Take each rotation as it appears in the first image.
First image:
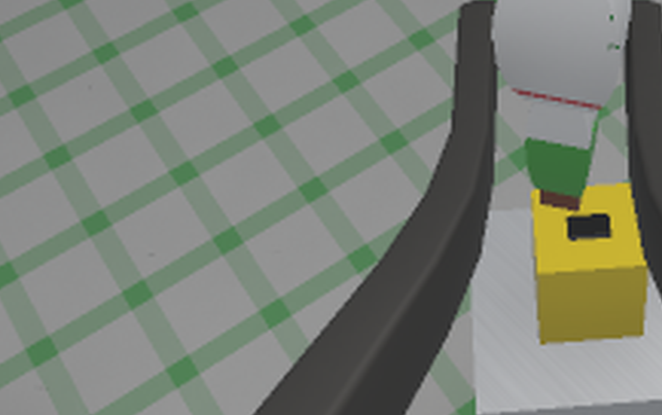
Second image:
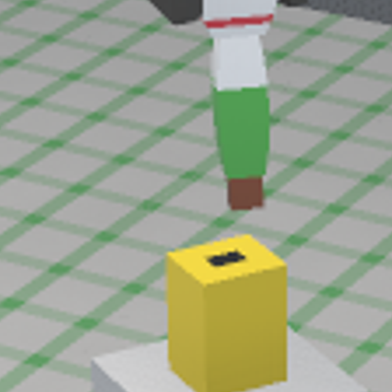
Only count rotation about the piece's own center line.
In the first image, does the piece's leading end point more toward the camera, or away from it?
Away

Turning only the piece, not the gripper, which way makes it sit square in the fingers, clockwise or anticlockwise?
Anticlockwise

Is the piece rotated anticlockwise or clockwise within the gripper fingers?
Clockwise
